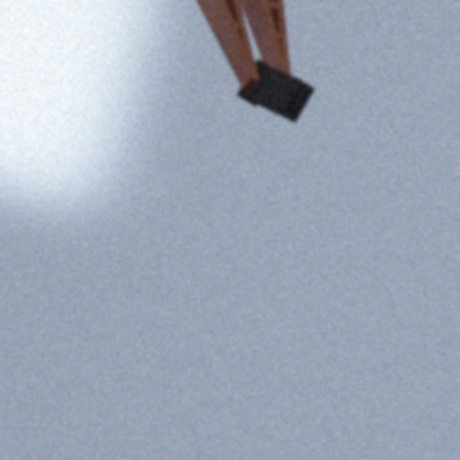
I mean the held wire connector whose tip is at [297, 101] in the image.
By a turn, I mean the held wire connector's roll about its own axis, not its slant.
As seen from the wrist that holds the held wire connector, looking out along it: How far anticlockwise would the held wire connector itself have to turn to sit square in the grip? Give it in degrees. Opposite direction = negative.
-18

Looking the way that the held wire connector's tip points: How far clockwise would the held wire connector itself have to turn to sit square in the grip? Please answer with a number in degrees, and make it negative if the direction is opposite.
18

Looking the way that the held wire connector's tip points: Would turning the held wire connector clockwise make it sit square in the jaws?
Yes

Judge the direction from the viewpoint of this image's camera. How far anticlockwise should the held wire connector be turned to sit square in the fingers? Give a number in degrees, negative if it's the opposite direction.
18
